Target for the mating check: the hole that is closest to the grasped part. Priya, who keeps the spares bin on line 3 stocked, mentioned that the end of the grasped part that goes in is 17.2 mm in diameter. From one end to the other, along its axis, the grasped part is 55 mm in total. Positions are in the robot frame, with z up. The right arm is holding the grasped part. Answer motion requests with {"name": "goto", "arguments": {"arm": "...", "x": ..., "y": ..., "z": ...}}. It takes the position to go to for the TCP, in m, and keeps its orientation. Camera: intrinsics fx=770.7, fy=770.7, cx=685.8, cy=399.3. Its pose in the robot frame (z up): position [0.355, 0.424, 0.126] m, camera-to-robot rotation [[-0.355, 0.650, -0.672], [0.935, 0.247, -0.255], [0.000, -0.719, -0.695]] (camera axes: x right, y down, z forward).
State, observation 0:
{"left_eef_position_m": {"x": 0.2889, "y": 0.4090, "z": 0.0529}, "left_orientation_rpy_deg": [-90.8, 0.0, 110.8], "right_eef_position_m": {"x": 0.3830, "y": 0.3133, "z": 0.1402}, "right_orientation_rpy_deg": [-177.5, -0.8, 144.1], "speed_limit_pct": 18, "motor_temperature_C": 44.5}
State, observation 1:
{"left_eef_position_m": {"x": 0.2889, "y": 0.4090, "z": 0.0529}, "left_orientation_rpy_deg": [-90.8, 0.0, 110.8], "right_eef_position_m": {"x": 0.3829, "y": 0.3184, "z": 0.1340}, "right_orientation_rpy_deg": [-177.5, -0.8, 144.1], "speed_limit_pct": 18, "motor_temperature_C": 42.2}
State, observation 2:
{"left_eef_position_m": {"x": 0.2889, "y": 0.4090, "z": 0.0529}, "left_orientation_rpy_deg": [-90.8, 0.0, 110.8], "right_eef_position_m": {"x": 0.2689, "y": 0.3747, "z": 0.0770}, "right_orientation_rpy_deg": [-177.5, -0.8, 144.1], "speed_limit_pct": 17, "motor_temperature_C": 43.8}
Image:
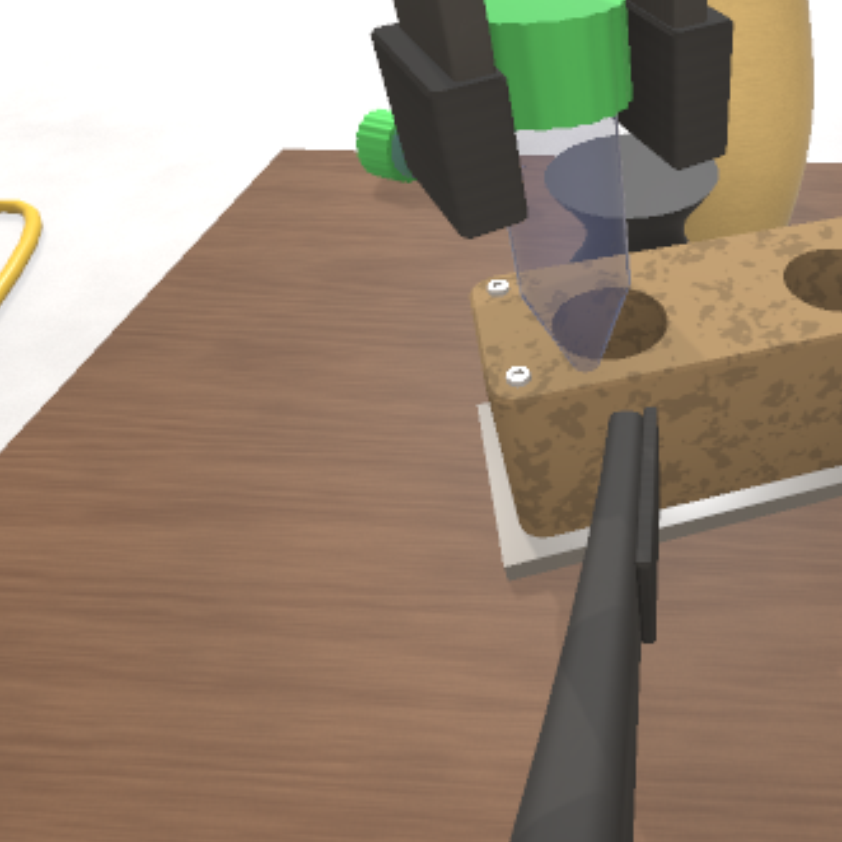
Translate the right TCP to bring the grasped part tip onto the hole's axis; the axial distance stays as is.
{"name": "goto", "arguments": {"arm": "right", "x": 0.2568, "y": 0.3734, "z": 0.0770}}
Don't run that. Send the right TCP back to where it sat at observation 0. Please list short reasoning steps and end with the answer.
Now at {"x": 0.2689, "y": 0.3747, "z": 0.0770}
Move by {"x": 0.1141, "y": -0.0614, "z": 0.0632}
x: 0.2689 + 0.1141 = 0.3830
y: 0.3747 - 0.0614 = 0.3133
z: 0.0770 + 0.0632 = 0.1402
So: {"name": "goto", "arguments": {"arm": "right", "x": 0.3830, "y": 0.3133, "z": 0.1402}}
